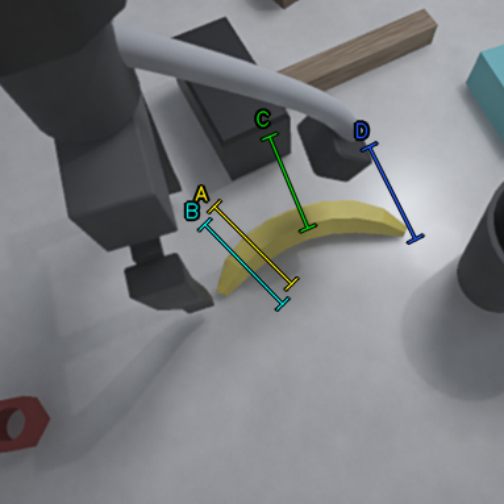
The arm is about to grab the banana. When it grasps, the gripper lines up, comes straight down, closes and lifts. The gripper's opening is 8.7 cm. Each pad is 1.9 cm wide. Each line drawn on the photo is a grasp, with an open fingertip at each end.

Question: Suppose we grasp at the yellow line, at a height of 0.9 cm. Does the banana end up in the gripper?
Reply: Yes.
